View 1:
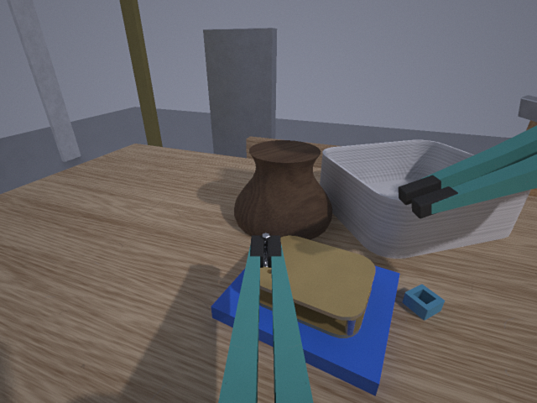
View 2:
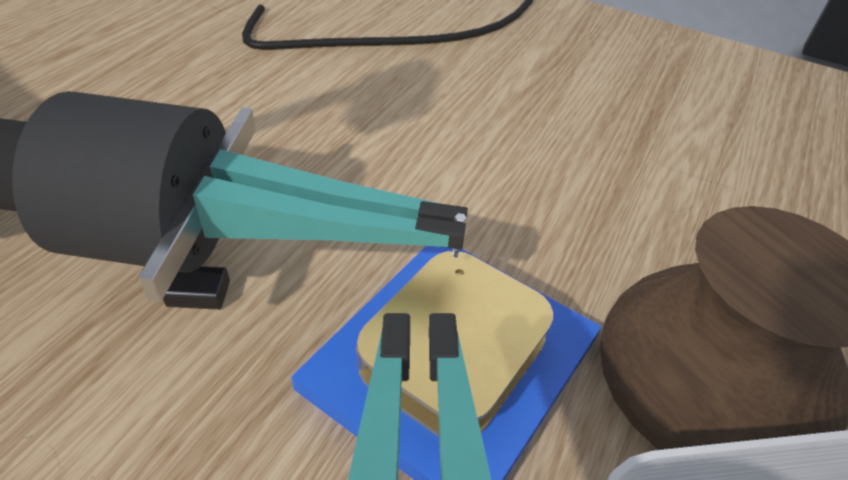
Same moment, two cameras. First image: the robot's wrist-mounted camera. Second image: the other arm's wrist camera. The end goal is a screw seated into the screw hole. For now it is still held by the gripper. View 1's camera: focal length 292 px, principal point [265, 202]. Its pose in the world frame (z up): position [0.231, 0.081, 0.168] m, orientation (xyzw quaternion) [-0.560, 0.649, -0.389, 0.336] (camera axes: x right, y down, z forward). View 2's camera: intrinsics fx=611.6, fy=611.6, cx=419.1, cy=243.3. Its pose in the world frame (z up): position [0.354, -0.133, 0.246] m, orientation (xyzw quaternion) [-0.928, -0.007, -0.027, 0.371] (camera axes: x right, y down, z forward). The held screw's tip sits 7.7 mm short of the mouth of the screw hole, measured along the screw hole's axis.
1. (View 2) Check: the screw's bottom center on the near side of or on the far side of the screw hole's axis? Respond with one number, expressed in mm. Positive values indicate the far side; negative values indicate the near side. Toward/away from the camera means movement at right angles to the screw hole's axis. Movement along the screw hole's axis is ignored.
2.9
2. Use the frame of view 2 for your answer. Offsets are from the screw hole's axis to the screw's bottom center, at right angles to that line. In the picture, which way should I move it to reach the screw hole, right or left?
right
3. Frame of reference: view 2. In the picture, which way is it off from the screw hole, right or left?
left
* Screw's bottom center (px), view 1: [265, 265]
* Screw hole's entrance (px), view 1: [270, 271]
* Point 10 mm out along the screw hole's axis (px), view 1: [270, 260]
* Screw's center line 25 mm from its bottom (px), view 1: [265, 235]
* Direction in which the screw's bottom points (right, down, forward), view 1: [0.00, 0.88, 0.47]
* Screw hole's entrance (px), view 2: [459, 272]
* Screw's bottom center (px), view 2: [455, 255]
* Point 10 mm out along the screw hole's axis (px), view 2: [461, 258]
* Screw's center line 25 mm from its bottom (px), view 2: [460, 217]
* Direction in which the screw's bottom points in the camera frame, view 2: [-0.05, 0.69, 0.72]
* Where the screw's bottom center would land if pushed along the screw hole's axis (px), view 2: [453, 266]
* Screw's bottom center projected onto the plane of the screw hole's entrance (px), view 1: [265, 274]
